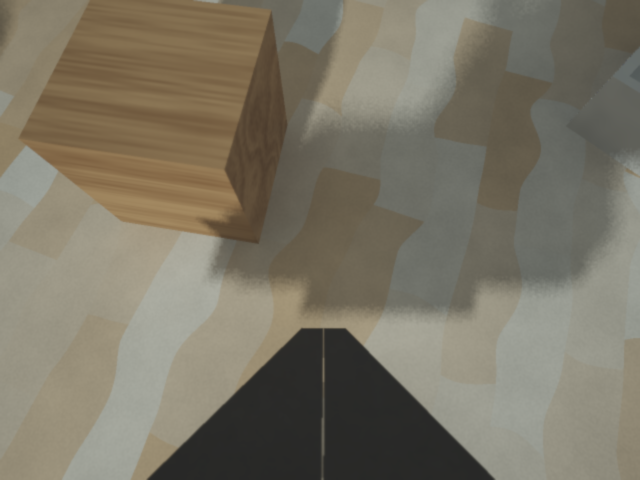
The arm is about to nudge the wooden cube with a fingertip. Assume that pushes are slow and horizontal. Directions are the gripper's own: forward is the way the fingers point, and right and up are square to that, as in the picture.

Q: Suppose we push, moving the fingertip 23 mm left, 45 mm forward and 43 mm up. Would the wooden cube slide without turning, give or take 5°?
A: No

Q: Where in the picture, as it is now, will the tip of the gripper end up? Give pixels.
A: [260, 158]

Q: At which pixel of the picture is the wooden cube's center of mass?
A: [186, 130]
